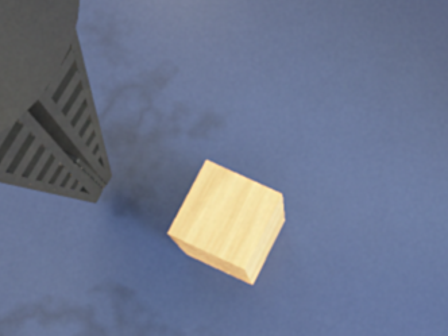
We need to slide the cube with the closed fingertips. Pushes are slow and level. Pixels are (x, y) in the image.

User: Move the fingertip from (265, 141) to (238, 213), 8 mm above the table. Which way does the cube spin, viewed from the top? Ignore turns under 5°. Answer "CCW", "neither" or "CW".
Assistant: neither
